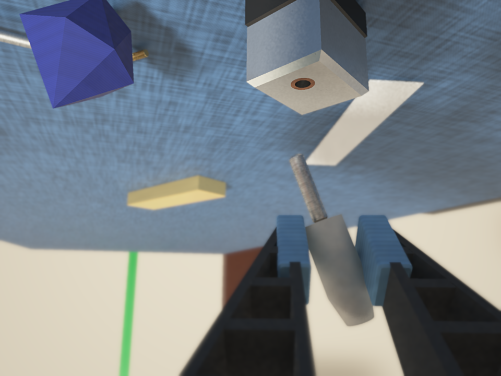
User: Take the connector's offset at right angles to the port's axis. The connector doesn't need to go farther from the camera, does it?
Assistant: Yes, it does.
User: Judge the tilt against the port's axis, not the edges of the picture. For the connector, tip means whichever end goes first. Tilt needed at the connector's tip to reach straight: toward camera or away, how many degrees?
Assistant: Away, 4.5°
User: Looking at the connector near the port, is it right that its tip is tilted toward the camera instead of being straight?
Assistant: Yes
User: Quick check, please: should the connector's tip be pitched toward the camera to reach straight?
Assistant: No
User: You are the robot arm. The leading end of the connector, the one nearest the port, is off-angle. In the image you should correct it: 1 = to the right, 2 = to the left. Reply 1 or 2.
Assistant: 1
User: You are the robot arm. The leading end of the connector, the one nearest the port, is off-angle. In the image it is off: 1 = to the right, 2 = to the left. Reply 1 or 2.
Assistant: 2
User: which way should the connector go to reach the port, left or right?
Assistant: right
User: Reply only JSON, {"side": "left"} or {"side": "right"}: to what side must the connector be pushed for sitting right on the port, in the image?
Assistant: {"side": "right"}
